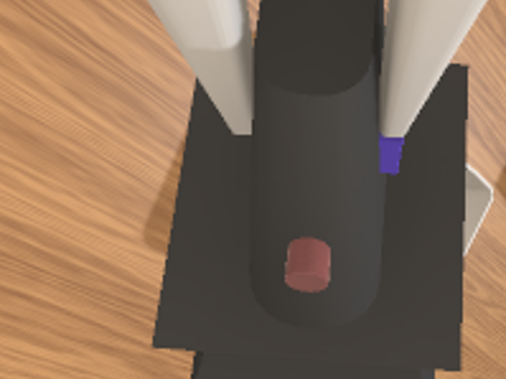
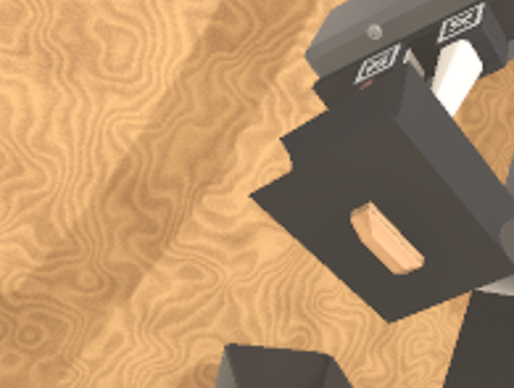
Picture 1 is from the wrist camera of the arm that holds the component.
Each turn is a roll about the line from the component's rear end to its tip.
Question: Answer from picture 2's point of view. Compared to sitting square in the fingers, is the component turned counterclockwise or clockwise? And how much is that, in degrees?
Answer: 5° counterclockwise
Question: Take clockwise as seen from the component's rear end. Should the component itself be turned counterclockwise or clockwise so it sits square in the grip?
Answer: Counterclockwise
